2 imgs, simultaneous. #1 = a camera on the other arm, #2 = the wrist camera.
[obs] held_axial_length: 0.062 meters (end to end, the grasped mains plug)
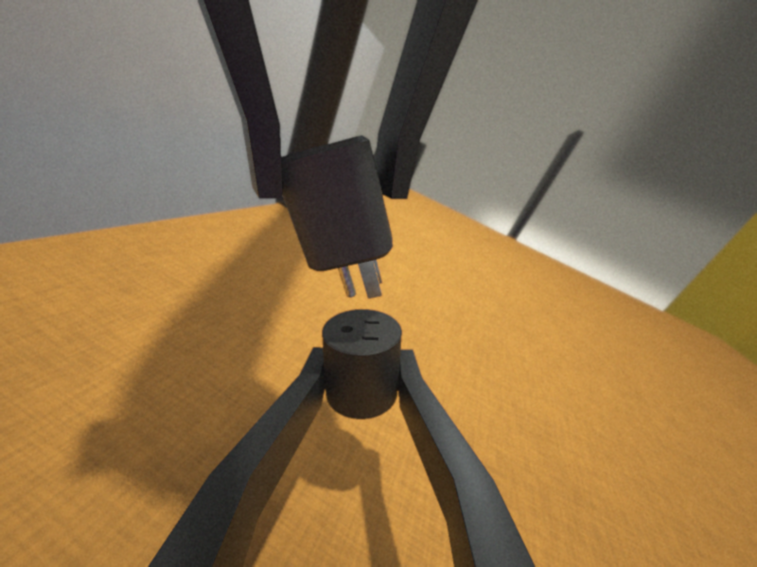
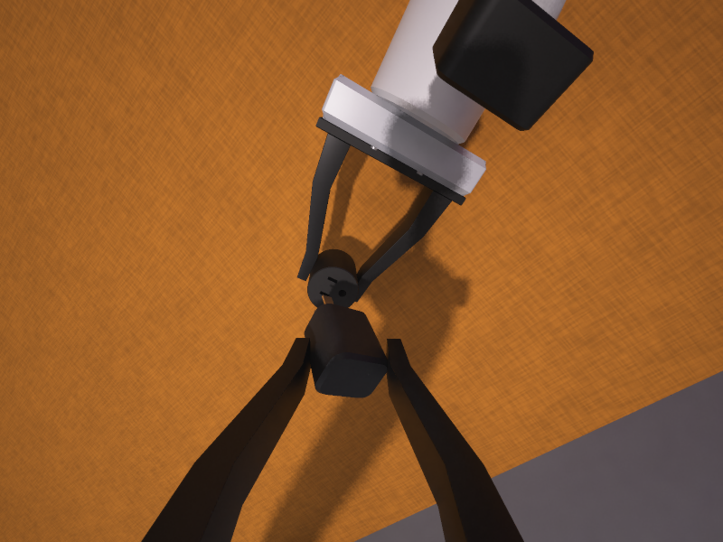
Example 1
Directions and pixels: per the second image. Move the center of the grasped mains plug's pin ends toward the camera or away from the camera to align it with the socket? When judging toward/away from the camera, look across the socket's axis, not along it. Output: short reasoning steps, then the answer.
The second image: tip at (329, 306), socket at (335, 290)
The first image: tip at (364, 292), socket at (359, 329)
Let g be the gap along the axis, d the offset away from the second image's camera, and s the offset to the right in the second image
s ≈ -3.5 mm
In the second image it looks 10.6 mm out along the axis: 0.45 g + 0.89 d + 0.02 s = 10.6
In the first image it looks 16.2 mm out along the axis: 0.83 g + 0.53 d - 0.19 s = 16.2
Solving: g = 16.3 mm, d = 3.7 mm
=> toward
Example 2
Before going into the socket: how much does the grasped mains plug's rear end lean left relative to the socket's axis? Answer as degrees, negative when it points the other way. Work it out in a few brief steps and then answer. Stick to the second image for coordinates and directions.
Tip at (329, 306)
50 mm back along its center line: (348, 362)
If it were straight, that would be at (326, 354)
The difference has a component of 22.3 px right
At about 1.91 px/mm, that's 22.3 / 1.91 = 11.7 mm
Its rear end leans asin(11.7 / 50) = 14° that way, so its tip points left
=> -14
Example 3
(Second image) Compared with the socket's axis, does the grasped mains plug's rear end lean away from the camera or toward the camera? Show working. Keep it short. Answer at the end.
Tip at (329, 306)
50 mm back along its center line: (348, 362)
If it were straight, that would be at (326, 354)
The difference has a component of 9.4 px away from the camera
At about 1.53 px/mm, that's 9.4 / 1.53 = 6.1 mm
Its rear end leans asin(6.1 / 50) = 7° that way, so its tip points toward the camera
=> away
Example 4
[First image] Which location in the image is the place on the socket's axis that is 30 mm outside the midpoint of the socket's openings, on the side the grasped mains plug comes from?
(359, 269)
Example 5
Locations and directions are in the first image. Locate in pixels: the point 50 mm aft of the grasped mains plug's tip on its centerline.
(330, 178)
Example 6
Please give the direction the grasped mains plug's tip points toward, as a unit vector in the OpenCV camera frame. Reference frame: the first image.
[0.24, 0.88, 0.40]
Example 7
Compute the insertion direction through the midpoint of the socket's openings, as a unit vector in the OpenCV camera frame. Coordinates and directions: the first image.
[-0.03, 0.90, 0.44]
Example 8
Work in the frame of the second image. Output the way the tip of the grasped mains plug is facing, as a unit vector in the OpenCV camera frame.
[-0.29, -0.51, 0.81]
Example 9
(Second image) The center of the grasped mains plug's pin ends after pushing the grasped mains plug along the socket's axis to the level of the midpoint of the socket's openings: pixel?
(329, 294)
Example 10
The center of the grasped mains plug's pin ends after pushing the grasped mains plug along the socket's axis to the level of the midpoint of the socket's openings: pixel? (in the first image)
(364, 324)
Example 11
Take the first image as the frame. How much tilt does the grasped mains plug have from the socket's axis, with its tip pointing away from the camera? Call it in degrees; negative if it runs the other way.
-2
